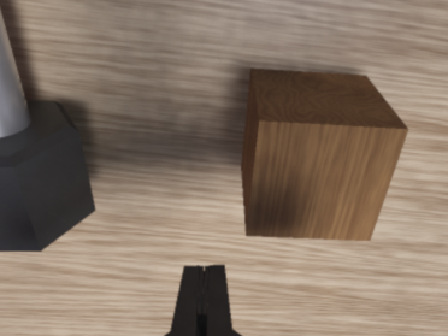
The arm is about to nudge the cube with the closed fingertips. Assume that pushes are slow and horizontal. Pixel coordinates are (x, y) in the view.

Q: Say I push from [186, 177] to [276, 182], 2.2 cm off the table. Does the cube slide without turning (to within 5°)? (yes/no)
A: no
